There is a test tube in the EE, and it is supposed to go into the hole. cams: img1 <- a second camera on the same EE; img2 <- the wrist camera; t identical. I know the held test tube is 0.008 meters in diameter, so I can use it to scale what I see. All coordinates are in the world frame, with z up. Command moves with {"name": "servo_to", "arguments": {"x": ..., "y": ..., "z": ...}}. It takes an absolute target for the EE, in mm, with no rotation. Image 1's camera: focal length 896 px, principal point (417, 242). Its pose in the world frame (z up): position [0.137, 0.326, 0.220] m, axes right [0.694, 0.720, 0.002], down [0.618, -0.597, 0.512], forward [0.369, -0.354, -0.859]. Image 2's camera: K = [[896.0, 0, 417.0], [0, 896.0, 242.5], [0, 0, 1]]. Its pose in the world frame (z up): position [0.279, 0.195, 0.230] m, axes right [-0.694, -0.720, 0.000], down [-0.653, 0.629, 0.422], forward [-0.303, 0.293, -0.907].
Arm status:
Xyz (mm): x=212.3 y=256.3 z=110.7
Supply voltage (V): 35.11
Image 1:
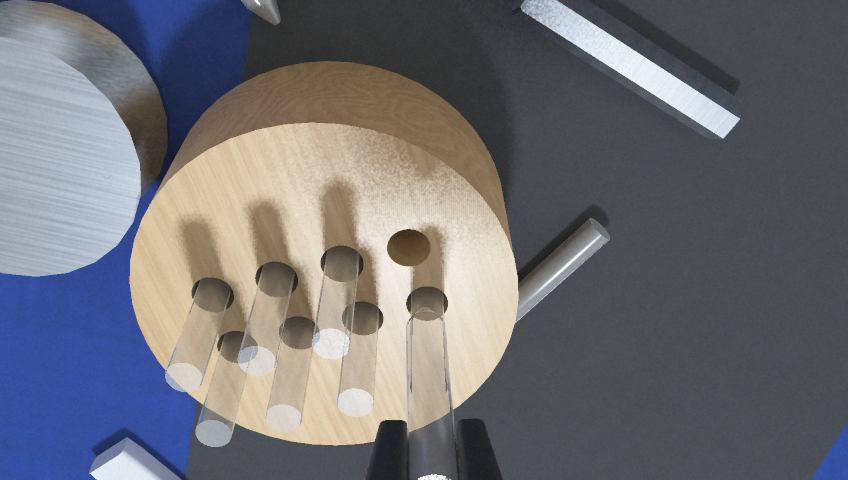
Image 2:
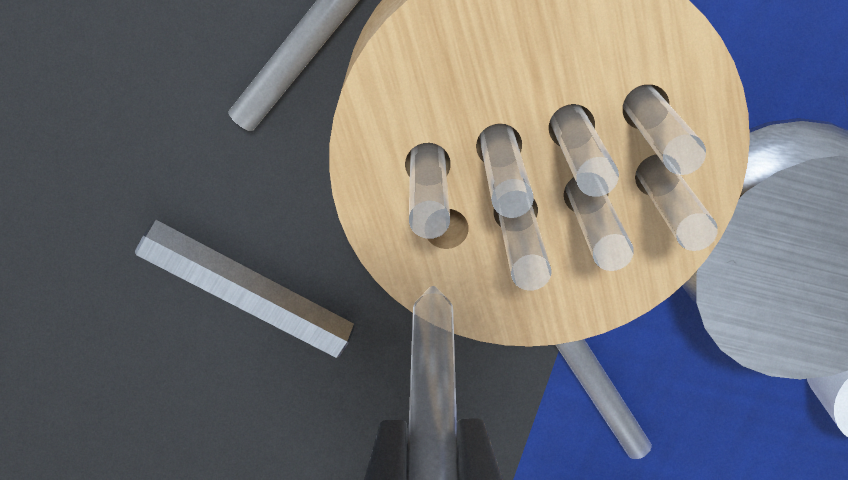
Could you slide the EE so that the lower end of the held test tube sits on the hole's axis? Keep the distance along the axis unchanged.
{"name": "servo_to", "arguments": {"x": 210.9, "y": 252.8, "z": 110.7}}
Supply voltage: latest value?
35.11 V
